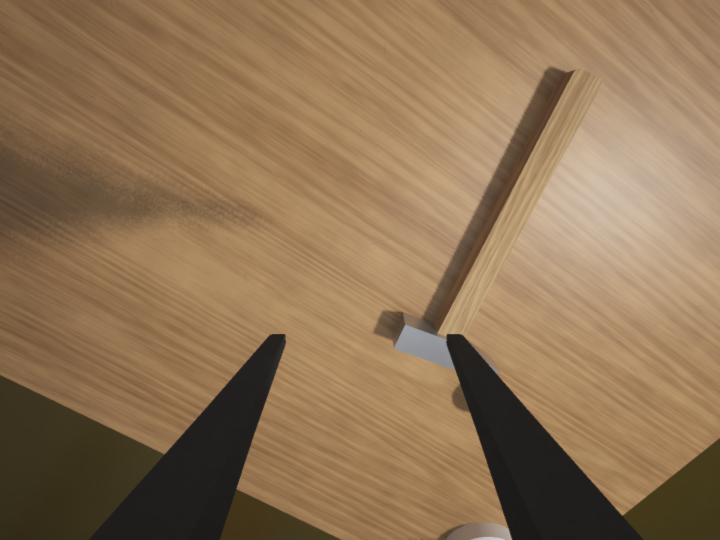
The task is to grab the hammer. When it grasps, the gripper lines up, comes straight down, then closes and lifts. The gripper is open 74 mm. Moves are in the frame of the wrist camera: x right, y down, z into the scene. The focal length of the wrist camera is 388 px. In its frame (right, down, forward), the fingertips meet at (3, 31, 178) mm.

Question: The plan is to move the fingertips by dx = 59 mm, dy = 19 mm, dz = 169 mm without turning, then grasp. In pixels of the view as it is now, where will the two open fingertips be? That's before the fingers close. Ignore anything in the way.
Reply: (386, 326) and (469, 326)

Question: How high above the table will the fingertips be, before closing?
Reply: 8 mm

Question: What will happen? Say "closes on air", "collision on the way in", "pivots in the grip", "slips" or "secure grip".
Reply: secure grip

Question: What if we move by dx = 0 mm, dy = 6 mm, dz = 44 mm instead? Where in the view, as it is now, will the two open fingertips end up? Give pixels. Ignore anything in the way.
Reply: (300, 334) and (429, 334)

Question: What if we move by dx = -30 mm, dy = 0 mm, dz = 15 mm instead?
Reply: (231, 332) and (379, 332)

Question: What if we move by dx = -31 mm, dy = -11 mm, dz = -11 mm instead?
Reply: (208, 316) and (379, 316)

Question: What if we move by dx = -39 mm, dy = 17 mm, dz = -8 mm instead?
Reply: (194, 379) and (362, 380)
